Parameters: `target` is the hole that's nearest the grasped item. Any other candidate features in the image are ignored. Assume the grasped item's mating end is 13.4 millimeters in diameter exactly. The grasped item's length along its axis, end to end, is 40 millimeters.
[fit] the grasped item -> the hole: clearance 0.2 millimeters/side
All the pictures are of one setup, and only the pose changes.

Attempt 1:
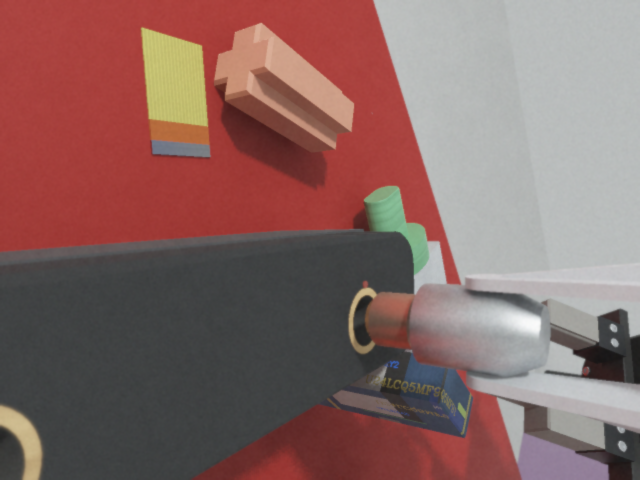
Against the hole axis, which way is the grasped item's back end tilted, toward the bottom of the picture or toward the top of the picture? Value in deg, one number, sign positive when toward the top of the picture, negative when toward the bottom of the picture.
0
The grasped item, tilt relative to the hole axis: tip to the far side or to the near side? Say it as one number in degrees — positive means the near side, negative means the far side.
0
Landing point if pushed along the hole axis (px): (357, 316)
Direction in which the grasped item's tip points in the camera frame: [-0.82, 0.00, 0.57]

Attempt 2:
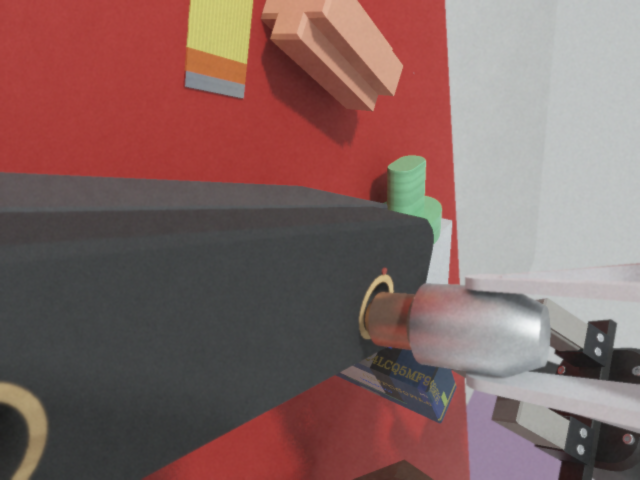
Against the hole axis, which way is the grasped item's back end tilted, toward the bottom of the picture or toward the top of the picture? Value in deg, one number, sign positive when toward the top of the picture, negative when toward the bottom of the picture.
12
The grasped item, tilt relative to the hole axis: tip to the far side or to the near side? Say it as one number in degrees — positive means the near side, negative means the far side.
-5
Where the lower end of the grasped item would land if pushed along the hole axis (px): (369, 316)
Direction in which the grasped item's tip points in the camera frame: [-0.82, 0.00, 0.57]

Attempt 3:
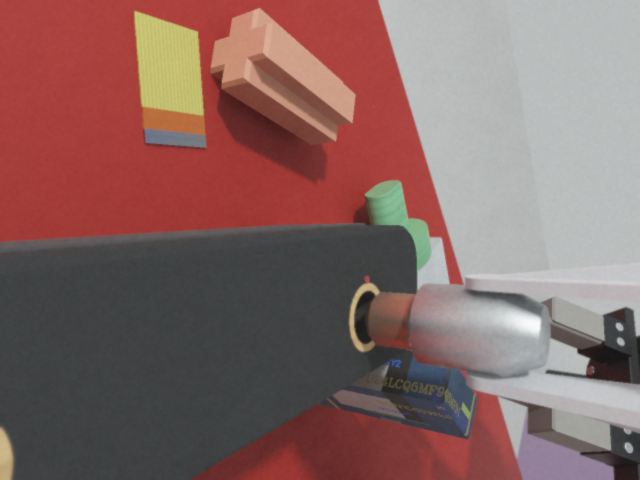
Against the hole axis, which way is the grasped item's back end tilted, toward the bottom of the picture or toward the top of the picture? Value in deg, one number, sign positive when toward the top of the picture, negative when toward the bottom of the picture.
0
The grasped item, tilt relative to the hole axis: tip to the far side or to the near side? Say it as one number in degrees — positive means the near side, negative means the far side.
0
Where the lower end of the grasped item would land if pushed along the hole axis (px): (367, 317)
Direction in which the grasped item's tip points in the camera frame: [-0.82, 0.00, 0.57]

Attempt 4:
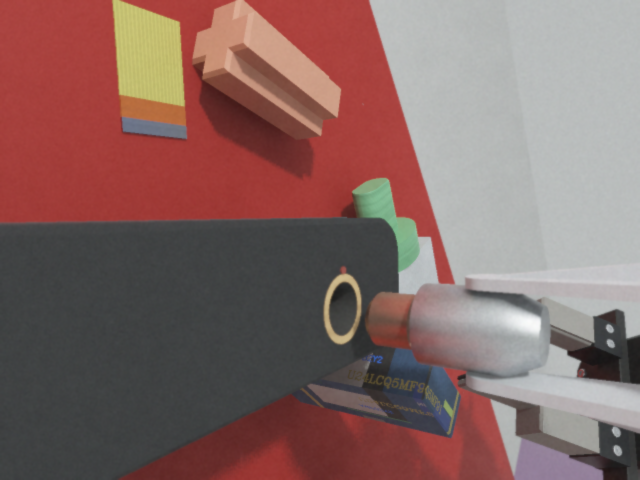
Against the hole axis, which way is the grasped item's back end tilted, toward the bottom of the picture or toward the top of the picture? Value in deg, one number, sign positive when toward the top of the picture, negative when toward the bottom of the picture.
0
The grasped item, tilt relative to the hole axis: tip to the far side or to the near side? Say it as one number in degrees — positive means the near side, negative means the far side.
0
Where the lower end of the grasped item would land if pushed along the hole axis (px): (354, 315)
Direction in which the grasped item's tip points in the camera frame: [-0.82, 0.00, 0.57]

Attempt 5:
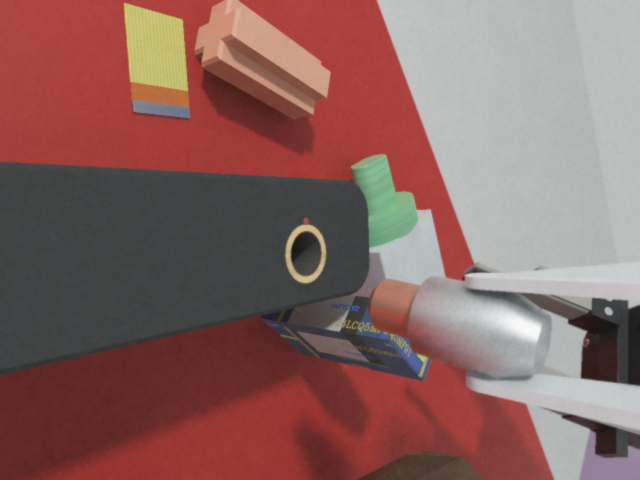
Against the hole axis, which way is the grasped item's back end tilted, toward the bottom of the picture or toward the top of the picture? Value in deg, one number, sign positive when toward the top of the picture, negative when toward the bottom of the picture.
-7
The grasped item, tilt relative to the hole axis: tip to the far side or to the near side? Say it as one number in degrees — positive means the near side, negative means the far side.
4
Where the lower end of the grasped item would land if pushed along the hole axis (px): (298, 294)
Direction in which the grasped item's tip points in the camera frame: [-0.78, -0.14, 0.61]

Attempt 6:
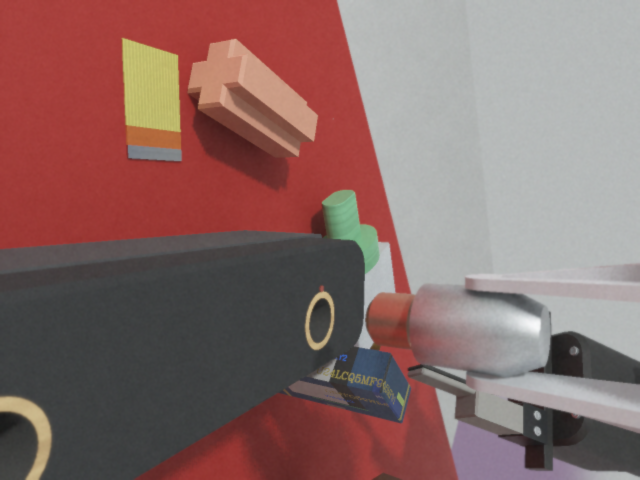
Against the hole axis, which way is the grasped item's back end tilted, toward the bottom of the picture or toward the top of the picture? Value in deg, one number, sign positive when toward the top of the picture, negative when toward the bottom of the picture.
2
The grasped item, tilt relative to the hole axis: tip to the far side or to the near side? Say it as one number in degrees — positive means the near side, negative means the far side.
-6
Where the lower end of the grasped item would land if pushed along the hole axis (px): (297, 307)
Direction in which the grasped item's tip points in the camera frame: [-0.82, 0.00, 0.57]
